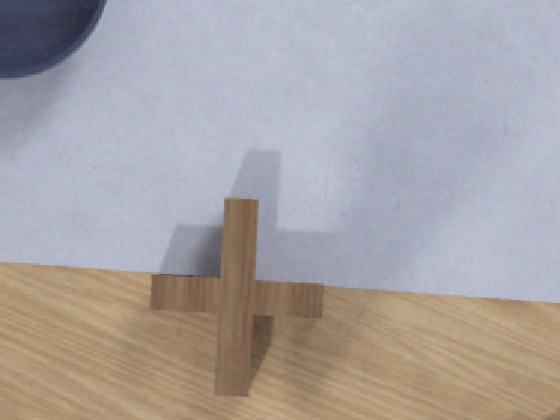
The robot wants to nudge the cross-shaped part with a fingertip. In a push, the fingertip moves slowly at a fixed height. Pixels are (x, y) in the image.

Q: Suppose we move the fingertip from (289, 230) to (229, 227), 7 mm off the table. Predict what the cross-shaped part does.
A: It slides, and turns counterclockwise by about 25° (seen from above).
